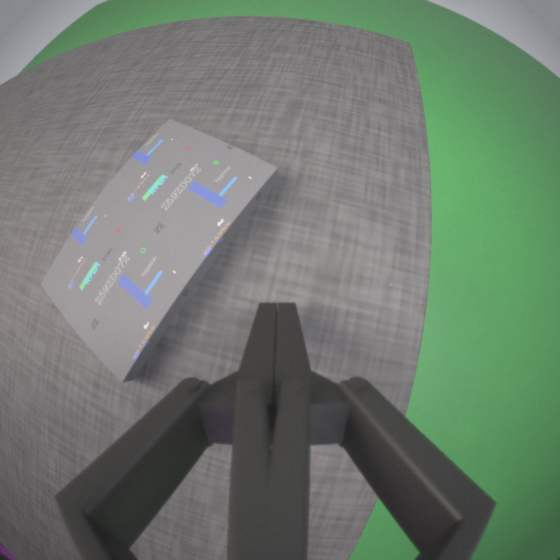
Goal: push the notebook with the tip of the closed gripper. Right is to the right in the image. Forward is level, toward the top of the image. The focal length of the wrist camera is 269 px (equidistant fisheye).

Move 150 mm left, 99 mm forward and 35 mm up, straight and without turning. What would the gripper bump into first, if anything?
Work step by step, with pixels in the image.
Path of the gripper's tip: [277, 319] to [45, 146]
Height above the table: 5 mm to 40 mm
After 39 mm, a finger hits the notebook at [191, 276].
Answer: The notebook
